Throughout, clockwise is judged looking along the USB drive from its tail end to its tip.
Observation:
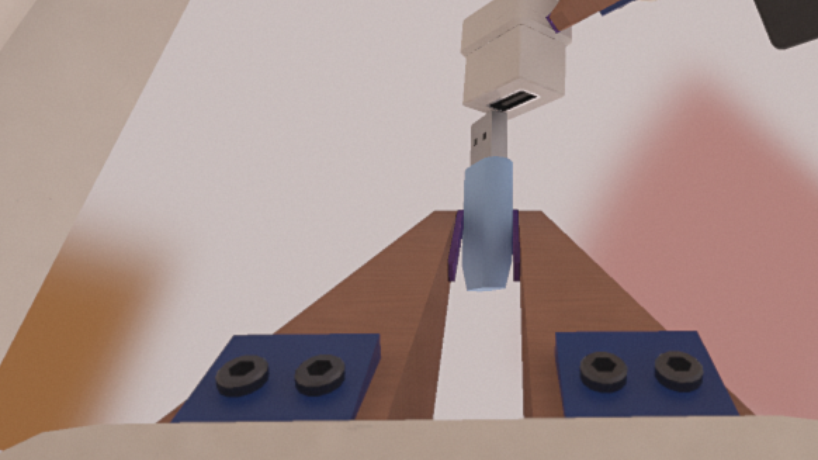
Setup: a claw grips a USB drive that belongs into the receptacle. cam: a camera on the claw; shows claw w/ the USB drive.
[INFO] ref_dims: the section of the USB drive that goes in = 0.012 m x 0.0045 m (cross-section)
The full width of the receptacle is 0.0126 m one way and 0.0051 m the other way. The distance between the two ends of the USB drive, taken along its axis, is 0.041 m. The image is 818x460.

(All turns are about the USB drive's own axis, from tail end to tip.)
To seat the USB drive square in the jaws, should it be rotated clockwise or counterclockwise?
counterclockwise
